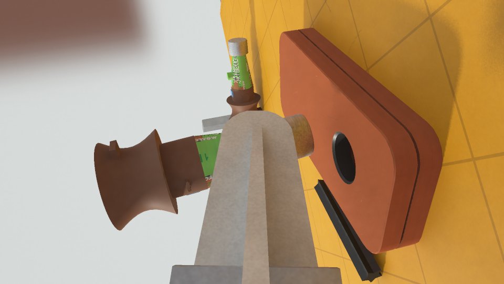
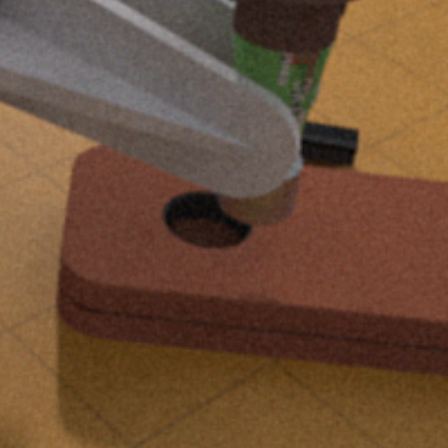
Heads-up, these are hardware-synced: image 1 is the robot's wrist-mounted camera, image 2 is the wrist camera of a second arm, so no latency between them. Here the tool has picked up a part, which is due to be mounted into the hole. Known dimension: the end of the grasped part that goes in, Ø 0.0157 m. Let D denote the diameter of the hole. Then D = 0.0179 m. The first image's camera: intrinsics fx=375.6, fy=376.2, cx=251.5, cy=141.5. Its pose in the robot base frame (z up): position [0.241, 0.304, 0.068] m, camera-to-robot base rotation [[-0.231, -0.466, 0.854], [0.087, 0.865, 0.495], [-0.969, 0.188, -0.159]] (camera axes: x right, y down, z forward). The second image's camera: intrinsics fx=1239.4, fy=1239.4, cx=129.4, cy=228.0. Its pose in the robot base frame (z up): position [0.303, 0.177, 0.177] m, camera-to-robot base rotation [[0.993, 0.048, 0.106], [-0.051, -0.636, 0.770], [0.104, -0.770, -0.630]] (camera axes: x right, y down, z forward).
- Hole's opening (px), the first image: (343, 157)
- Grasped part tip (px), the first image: (305, 134)
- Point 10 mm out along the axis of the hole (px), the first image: (317, 163)
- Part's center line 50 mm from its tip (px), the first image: (170, 170)
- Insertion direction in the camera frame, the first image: [0.97, -0.19, 0.16]
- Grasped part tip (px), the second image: (255, 203)
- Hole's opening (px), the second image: (207, 219)
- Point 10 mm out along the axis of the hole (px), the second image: (214, 181)
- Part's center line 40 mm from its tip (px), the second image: (285, 24)
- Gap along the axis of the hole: 11.4 mm
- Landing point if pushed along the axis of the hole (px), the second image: (246, 246)
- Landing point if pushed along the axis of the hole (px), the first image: (335, 128)

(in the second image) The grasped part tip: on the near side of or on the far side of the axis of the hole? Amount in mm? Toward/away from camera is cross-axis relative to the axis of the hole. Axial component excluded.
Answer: Near side, 6.6 mm

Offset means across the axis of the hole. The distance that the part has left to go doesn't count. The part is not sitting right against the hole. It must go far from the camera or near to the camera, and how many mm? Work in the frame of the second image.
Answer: Far from the camera, by 6.6 mm.

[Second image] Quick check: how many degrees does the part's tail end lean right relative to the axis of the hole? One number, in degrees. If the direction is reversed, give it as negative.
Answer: -2.3

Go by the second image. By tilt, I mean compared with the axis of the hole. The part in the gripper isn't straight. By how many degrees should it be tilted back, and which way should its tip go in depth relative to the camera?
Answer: 3.0°, tip away from the camera

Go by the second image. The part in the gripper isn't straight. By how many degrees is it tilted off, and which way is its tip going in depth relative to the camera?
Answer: 3.0°, tip toward the camera

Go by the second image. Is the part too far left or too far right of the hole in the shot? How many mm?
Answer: Right, 9.1 mm

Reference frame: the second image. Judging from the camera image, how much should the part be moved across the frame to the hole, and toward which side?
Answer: 9.1 mm toward the left

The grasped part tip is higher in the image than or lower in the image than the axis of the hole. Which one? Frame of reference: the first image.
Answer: Higher

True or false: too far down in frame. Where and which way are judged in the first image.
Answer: False
